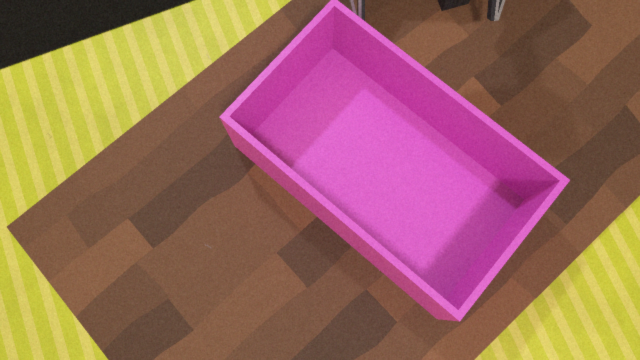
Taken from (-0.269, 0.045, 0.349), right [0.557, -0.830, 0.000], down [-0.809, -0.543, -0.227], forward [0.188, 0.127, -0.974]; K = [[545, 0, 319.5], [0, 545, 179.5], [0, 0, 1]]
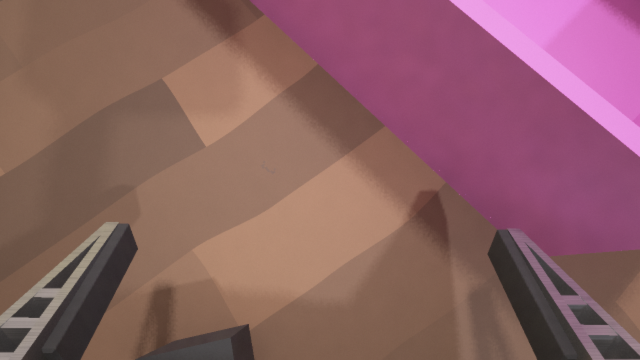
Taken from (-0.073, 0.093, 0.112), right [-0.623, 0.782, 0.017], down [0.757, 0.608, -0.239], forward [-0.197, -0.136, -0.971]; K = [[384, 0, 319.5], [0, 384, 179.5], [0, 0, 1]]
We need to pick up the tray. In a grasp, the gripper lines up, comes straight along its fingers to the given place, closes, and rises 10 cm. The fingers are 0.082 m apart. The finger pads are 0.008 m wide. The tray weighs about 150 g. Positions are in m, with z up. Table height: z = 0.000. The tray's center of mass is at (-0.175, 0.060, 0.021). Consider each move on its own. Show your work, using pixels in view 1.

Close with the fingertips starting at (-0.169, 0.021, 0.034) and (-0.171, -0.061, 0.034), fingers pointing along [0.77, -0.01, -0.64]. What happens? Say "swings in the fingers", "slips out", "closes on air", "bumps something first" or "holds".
Open fingertips: (447, 186) and (569, 266)
Their height above the table: 0.034 m
Way in: clear.
The fingers overlap it by 0.041 m from their tips.
Width at the pads: 0.006 m
Once gripped, the pads press on it head-on.
Weight: about 150 g
Center of mass: (384, 164)
The pads can hold that.
Answer: holds

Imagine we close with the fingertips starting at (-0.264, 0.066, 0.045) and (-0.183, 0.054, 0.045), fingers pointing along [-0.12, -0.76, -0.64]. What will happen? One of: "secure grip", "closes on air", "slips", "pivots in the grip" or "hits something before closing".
Open fingertips: (293, 277) and (391, 171)
Their height above the table: 0.045 m
Way in: clear.
The fingers overlap it by 0.023 m from their tips.
Width at the pads: 0.004 m
Once gripped, the pads press on it head-on.
Weight: about 150 g
Center of mass: (384, 164)
The pads can hold that.
Answer: secure grip

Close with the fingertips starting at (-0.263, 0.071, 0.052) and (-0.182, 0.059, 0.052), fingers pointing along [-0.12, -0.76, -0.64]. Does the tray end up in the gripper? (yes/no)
Open fingertips: (286, 269) and (385, 161)
Their height above the table: 0.052 m
Way in: clear.
The fingers overlap it by 0.012 m from their tips.
Width at the pads: 0.004 m
Once gripped, the pads press on it head-on.
Weight: about 150 g
Center of mass: (384, 164)
The pads can hold that.
Answer: yes

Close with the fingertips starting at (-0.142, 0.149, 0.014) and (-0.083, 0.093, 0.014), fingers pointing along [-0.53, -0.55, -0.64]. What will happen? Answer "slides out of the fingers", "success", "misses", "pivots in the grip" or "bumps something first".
Open fingertips: (296, 54) and (415, 30)
Their height above the table: 0.014 m
Way in: clear.
The fingers overlap it by 0.014 m from their tips.
They meet a corner or a slope.
That's too steep for friction to hold.
Answer: slides out of the fingers

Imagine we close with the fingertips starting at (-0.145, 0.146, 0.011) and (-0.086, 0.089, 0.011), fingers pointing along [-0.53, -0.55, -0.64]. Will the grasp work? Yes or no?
Open fingertips: (297, 63) and (416, 39)
Their height above the table: 0.011 m
Way in: clear.
The fingers overlap it by 0.020 m from their tips.
They meet a corner or a slope.
That's too steep for friction to hold.
Answer: No

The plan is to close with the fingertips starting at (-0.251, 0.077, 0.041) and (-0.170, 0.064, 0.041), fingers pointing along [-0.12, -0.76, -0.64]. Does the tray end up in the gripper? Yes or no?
Open fingertips: (291, 247) and (387, 144)
Their height above the table: 0.041 m
Way in: clear.
The fingers overlap it by 0.028 m from their tips.
Width at the pads: 0.004 m
Once gripped, the pads press on it head-on.
Weight: about 150 g
Center of mass: (384, 164)
The pads can hold that.
Answer: Yes
